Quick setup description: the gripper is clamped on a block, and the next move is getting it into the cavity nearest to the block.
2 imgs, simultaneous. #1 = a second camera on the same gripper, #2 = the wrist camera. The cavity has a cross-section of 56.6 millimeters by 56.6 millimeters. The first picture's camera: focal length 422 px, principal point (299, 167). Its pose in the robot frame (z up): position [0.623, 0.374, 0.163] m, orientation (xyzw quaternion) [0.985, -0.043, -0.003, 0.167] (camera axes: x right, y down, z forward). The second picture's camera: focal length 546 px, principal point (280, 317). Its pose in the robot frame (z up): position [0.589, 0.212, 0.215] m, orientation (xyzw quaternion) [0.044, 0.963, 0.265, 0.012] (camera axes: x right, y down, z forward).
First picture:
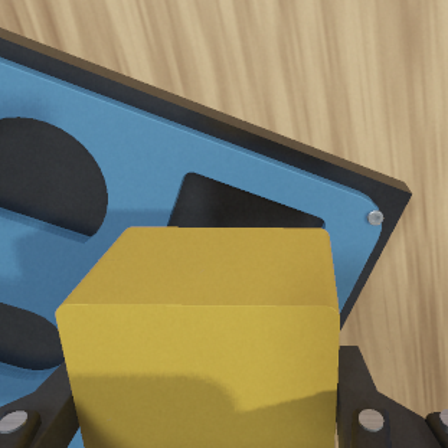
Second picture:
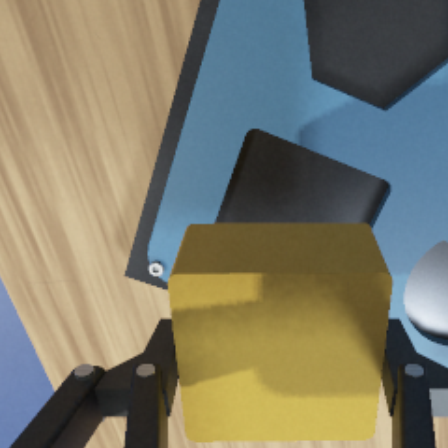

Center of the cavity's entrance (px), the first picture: (234, 257)
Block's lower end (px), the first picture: (230, 314)
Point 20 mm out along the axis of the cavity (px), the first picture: (226, 288)
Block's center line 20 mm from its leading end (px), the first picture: (217, 369)
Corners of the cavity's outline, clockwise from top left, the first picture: (185, 169), (328, 220), (276, 333), (144, 292)
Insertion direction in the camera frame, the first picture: [-0.01, -0.33, 0.94]
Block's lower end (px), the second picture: (278, 304)
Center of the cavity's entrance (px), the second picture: (293, 225)
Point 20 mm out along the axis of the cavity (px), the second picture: (295, 246)
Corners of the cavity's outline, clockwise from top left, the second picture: (249, 124), (395, 184), (331, 309), (200, 263)
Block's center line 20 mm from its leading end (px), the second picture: (279, 339)
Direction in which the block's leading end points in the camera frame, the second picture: [-0.02, -0.52, 0.85]
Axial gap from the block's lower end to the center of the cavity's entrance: 45.2 mm
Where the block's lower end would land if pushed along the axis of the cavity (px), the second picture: (278, 247)
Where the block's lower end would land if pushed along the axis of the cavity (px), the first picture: (247, 236)
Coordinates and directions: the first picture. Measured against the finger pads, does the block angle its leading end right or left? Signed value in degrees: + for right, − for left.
1
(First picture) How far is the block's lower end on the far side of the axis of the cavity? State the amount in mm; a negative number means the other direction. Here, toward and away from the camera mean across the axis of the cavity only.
-10.1
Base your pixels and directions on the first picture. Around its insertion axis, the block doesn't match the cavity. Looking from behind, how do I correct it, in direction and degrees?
Clockwise by 22°
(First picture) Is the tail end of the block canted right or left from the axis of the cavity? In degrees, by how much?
1° left
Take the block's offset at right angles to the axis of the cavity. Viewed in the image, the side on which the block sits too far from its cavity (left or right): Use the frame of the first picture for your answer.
Right
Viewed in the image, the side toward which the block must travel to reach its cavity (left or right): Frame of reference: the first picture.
Left
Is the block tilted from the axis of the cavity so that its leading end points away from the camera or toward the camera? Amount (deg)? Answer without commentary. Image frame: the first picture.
0°
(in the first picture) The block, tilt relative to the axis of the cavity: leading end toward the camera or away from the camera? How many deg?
0°
